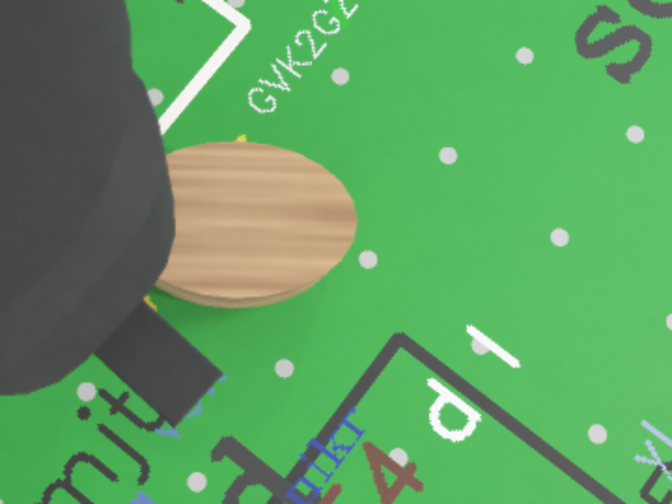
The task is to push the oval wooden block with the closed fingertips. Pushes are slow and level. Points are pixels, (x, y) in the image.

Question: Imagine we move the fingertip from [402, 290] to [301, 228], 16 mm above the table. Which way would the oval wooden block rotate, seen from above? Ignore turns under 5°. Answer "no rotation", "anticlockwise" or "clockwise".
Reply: anticlockwise
